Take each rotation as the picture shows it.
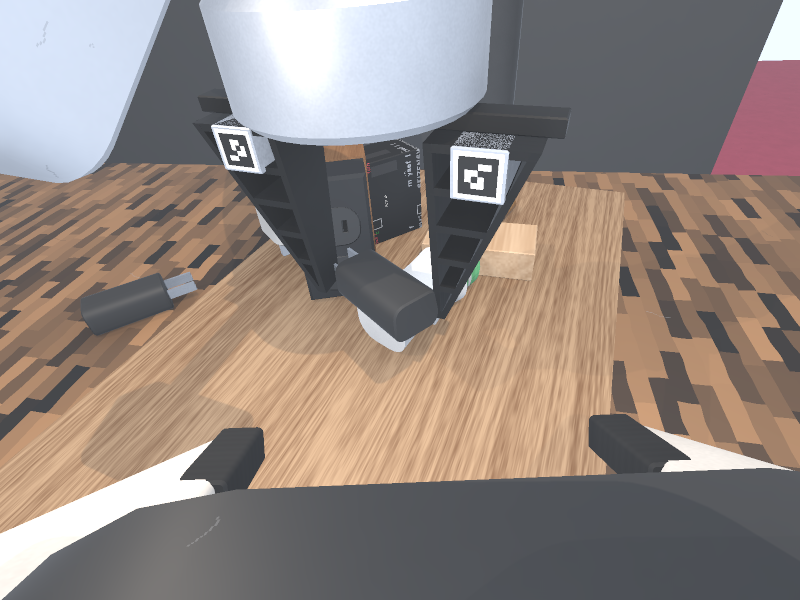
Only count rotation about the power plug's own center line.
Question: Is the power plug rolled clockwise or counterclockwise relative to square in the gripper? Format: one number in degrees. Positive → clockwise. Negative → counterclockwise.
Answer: -3

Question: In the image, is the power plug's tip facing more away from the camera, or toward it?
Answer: Away
